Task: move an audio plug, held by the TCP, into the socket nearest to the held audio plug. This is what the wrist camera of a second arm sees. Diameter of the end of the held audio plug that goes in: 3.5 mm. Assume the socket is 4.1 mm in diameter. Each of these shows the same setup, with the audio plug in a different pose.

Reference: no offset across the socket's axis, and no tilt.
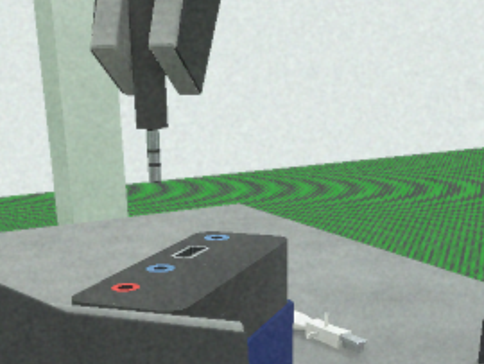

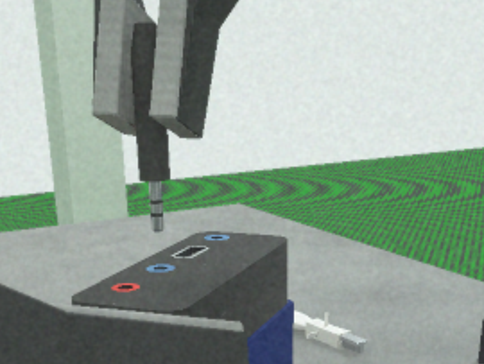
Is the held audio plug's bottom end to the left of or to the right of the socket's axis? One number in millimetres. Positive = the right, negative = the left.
0

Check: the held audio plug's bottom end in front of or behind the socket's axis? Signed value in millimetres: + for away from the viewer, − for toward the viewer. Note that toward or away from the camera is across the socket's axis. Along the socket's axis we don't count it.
0

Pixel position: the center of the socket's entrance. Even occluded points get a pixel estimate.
x=160, y=268

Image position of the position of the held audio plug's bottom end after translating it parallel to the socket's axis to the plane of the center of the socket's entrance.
x=160, y=268

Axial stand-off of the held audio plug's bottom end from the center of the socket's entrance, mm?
11 mm

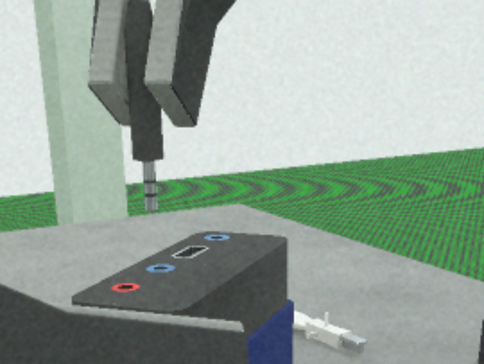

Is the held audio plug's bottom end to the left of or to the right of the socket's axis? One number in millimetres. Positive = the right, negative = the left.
-2

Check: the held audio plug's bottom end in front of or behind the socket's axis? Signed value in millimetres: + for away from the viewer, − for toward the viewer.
2

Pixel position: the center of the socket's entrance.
x=160, y=268

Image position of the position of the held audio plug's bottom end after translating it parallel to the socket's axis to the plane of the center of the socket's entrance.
x=154, y=266

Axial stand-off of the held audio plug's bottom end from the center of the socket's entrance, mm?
16 mm

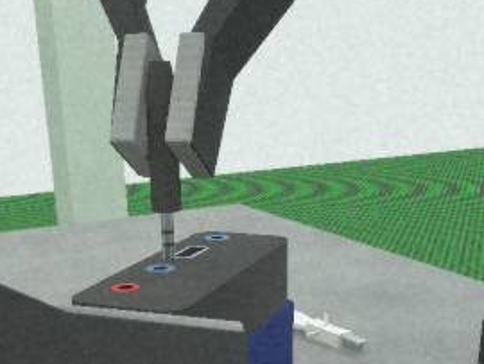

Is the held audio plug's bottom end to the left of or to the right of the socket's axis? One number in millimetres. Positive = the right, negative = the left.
3

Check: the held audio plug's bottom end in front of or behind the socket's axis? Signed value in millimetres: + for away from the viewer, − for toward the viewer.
3

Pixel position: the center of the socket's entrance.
x=160, y=268

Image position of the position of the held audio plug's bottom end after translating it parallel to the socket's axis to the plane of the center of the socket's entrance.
x=169, y=265

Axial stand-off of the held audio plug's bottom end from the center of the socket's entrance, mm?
2 mm
